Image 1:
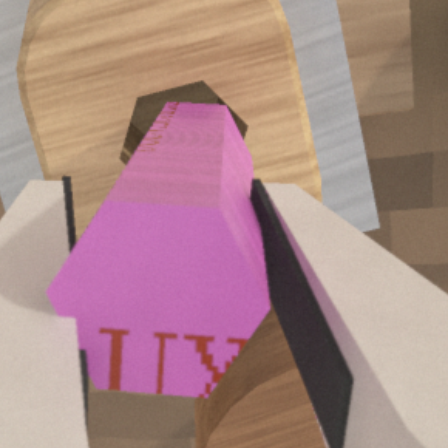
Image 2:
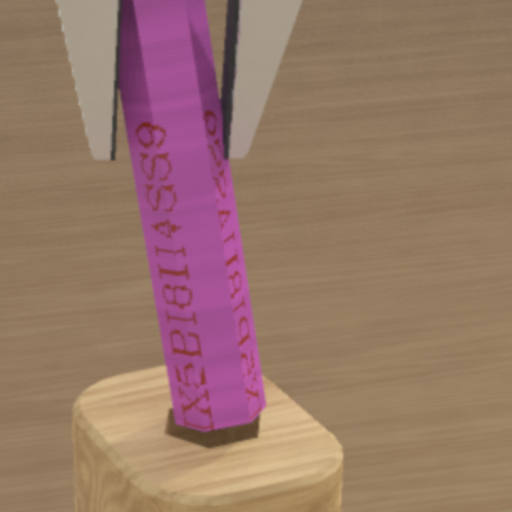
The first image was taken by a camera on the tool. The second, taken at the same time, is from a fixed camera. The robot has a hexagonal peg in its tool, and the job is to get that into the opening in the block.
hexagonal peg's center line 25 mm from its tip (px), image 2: [193, 239]

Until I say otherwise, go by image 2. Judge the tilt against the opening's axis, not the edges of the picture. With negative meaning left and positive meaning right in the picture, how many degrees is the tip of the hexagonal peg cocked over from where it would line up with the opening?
9°

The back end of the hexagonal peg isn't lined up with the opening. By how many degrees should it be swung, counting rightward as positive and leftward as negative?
+9°
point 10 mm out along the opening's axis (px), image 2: [213, 358]
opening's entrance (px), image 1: [183, 142]

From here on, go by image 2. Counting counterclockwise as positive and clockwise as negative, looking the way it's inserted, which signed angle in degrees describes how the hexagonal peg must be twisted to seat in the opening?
17°

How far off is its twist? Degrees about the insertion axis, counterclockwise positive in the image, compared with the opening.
-17

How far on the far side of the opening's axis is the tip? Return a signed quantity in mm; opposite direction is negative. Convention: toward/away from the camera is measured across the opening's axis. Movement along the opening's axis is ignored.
-1
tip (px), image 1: [193, 153]
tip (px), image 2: [221, 414]
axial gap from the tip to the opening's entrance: 2 mm
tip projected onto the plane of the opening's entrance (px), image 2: [221, 424]
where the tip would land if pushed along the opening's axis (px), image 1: [192, 148]
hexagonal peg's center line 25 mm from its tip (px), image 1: [184, 189]

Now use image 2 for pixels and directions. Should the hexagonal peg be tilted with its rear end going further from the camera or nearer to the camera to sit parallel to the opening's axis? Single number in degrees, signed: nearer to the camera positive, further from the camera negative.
9

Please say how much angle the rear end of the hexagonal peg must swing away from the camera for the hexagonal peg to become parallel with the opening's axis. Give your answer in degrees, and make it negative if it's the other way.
-9
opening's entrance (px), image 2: [212, 423]
